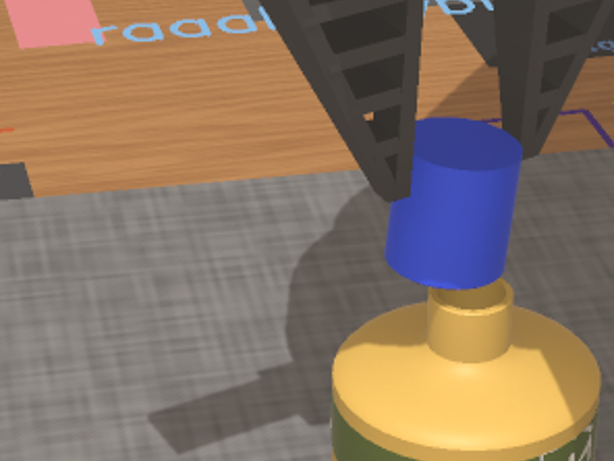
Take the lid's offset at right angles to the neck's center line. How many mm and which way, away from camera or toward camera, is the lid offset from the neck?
3.4 mm away from the camera.
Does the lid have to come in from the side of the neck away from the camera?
Yes
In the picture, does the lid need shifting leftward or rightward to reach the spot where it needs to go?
It needs shifting rightward.
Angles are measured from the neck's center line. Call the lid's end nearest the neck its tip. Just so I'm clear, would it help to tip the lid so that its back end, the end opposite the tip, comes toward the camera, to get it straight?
Yes
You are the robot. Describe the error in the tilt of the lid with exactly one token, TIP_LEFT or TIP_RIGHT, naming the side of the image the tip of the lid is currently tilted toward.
TIP_LEFT
